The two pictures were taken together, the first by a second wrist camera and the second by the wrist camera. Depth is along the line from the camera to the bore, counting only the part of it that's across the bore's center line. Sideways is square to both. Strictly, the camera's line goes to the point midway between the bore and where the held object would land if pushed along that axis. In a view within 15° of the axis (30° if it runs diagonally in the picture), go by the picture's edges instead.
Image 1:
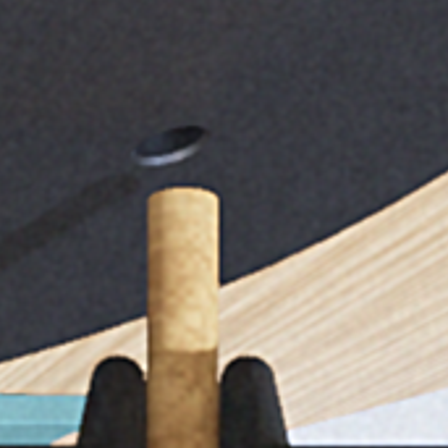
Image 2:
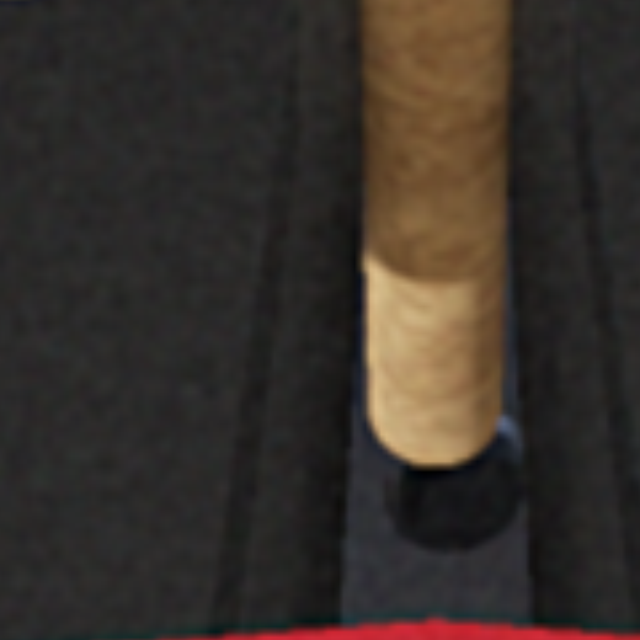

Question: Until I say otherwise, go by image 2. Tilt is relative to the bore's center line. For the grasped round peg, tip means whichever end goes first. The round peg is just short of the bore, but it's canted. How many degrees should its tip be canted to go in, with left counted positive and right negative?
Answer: -15.0°
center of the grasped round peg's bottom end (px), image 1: [182, 201]
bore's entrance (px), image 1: [170, 146]
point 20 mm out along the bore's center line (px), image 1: [234, 346]
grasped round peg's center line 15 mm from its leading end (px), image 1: [182, 359]
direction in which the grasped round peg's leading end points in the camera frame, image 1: [0.00, -0.95, 0.32]
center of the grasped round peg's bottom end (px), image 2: [436, 405]
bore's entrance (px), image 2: [458, 479]
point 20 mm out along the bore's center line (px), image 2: [334, 255]
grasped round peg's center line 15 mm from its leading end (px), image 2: [436, 223]
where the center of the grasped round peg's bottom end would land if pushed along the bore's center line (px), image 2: [465, 458]
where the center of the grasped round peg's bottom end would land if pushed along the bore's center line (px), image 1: [167, 151]

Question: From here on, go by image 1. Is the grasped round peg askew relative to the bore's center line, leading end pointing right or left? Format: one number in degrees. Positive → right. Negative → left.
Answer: +16.5

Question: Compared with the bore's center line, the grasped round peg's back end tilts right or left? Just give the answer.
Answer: left
